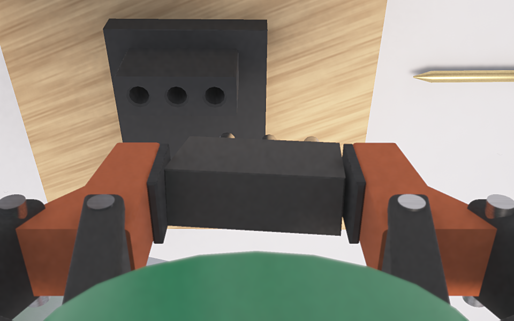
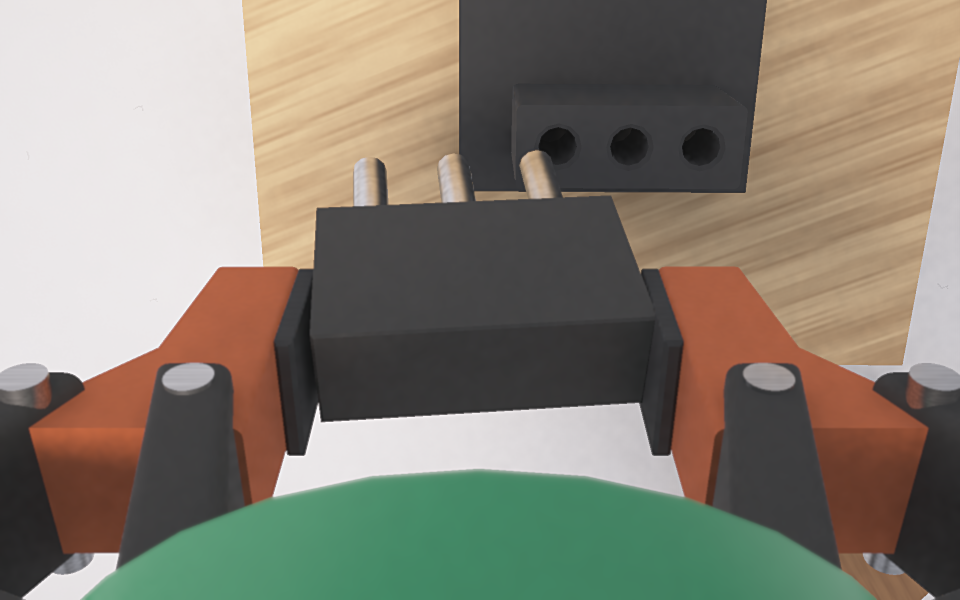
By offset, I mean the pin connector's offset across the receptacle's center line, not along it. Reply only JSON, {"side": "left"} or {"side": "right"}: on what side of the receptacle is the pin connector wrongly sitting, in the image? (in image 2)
{"side": "left"}

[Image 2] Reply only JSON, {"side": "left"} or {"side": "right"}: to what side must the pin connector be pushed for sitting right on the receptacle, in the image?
{"side": "right"}

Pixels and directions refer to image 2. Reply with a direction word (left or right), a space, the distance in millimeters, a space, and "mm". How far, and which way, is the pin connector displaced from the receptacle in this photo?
left 28.8 mm

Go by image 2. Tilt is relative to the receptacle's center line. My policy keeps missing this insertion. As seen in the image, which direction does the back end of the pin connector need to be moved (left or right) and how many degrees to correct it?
Left, 6 degrees

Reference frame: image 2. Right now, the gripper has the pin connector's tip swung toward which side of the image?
Left

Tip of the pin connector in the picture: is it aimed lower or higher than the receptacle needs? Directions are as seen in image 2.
higher

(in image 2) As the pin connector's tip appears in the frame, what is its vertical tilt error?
Tip tilted up

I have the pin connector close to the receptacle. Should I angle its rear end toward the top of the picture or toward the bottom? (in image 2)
Top

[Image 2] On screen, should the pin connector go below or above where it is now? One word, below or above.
below
